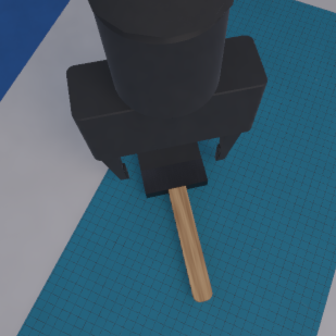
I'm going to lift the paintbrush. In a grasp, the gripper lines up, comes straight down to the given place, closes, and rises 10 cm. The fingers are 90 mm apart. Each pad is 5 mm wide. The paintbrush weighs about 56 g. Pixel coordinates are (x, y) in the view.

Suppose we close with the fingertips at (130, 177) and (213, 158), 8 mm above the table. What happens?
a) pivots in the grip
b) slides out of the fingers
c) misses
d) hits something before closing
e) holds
e
